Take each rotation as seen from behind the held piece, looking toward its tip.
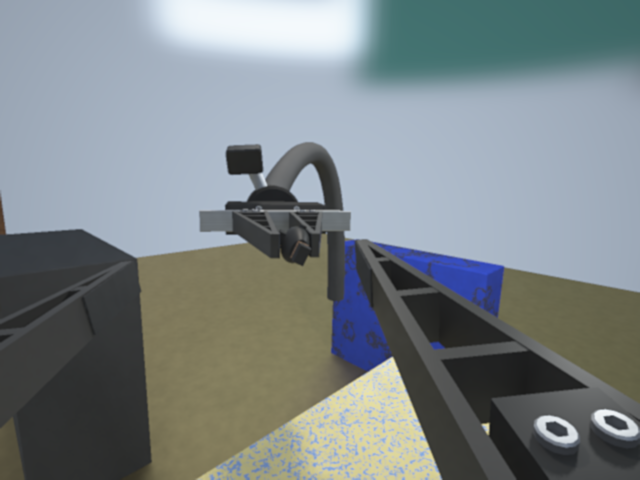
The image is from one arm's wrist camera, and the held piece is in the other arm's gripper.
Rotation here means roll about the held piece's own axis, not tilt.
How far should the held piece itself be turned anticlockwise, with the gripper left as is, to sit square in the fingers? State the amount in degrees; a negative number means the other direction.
-25.2

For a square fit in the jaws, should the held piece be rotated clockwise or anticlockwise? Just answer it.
Clockwise

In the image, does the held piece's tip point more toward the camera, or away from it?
Toward
